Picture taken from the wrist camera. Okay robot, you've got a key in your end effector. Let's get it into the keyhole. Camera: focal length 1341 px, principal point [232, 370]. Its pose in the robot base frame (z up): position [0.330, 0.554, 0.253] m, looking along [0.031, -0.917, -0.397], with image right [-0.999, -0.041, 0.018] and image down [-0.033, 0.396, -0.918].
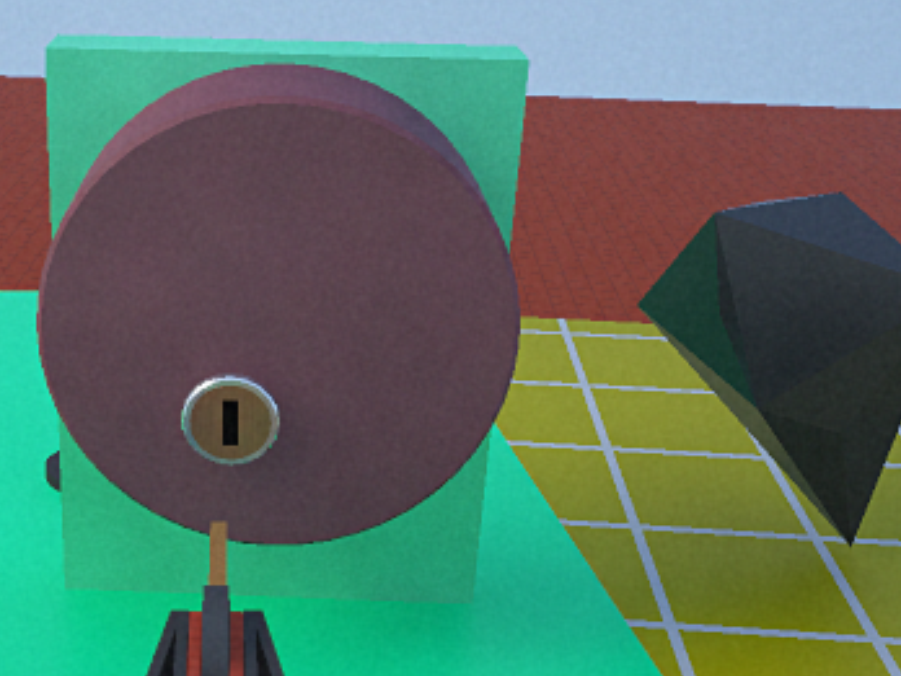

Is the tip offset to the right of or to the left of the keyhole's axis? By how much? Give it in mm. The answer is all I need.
0.0 mm
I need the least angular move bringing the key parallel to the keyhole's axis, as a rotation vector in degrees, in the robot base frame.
[0, 0, -2]
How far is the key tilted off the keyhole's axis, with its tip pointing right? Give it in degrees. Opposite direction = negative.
-2
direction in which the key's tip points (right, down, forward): [0.00, -0.39, 0.92]
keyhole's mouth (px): [230, 422]
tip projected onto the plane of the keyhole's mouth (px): [230, 422]
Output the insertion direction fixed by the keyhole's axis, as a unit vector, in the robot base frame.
[0.00, -1.00, 0.00]
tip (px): [218, 537]
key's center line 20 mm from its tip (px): [217, 610]
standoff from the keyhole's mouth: 40.4 mm
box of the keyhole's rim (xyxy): [222, 399, 238, 445]
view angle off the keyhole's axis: 26°
